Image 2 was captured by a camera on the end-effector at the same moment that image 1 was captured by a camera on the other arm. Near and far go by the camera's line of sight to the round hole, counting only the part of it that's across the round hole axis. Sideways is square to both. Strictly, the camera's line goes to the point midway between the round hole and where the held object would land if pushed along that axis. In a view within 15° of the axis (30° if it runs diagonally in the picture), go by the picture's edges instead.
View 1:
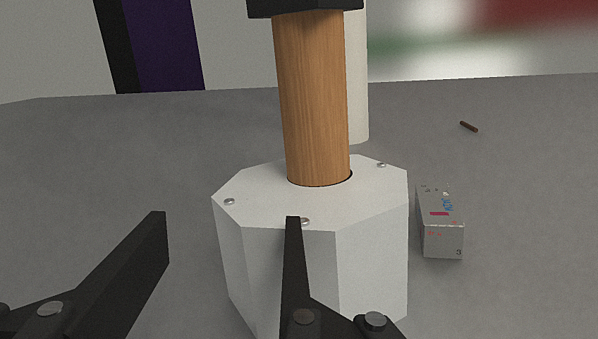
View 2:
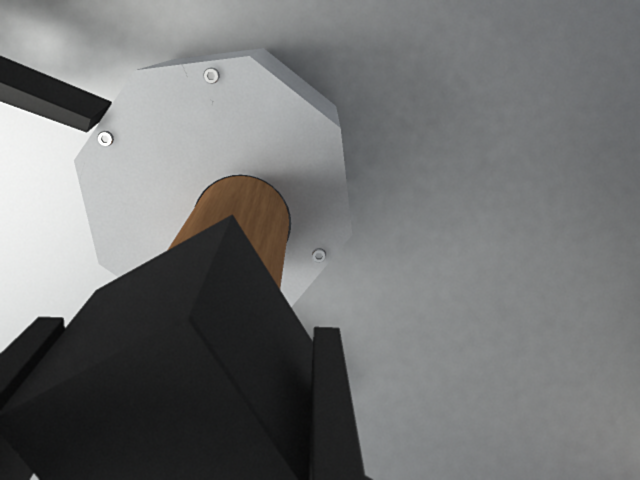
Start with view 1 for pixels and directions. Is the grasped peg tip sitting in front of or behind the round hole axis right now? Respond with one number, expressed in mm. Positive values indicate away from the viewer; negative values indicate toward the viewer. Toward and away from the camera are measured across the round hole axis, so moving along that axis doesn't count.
0
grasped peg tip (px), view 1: (318, 174)
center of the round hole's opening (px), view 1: (319, 174)
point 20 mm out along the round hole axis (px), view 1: (316, 135)
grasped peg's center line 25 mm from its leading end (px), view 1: (315, 124)
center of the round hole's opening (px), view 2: (241, 222)
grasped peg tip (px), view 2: (242, 221)
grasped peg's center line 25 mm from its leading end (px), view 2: (233, 246)
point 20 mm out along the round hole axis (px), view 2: (234, 242)
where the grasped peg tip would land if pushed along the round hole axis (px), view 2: (242, 221)
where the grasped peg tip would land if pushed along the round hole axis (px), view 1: (318, 174)

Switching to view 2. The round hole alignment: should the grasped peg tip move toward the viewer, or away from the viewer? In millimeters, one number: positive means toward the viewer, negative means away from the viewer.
0
